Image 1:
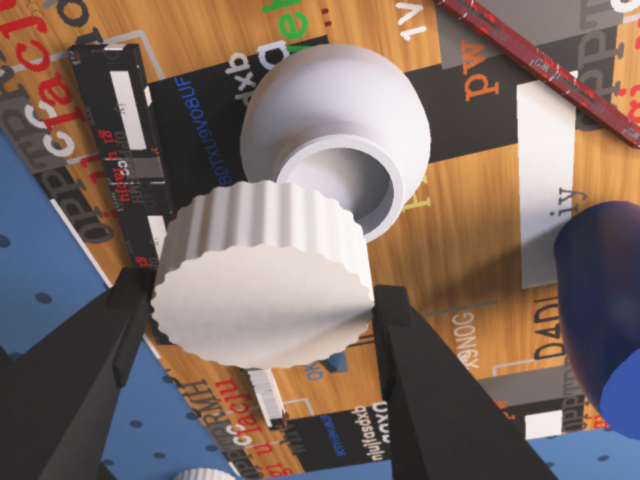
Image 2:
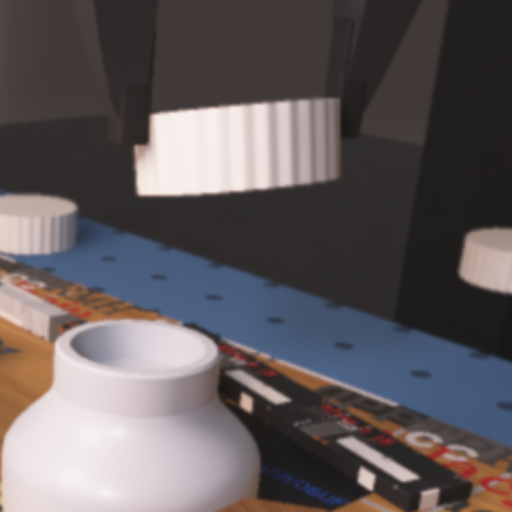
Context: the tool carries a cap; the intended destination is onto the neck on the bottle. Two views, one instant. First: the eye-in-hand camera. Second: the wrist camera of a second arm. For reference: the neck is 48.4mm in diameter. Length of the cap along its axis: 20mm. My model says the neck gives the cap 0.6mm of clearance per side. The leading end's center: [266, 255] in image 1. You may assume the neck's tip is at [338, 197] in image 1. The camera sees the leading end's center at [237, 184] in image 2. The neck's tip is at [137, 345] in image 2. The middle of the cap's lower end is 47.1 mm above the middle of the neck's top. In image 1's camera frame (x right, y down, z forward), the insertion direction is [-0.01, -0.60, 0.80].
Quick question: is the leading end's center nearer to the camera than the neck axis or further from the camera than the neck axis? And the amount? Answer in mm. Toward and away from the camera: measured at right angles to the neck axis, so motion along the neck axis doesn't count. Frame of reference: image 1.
nearer, 10.3 mm
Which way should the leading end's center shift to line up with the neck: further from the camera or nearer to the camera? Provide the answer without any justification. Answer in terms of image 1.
further
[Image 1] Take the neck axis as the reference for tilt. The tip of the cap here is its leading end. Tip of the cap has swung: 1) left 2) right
1
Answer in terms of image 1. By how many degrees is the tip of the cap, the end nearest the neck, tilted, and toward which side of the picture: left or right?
2° to the left
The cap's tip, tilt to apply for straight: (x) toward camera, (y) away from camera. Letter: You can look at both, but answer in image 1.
y
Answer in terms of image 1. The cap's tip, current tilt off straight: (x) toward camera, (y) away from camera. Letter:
x
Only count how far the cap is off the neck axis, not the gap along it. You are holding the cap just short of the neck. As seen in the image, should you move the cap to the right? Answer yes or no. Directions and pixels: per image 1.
Yes
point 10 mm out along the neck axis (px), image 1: [340, 212]
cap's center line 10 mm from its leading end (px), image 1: [265, 284]
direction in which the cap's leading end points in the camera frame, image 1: [-0.05, -0.74, 0.67]
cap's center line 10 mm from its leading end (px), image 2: [236, 146]
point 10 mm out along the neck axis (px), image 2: [139, 312]
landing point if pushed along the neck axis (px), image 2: [221, 348]
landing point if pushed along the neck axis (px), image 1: [276, 171]
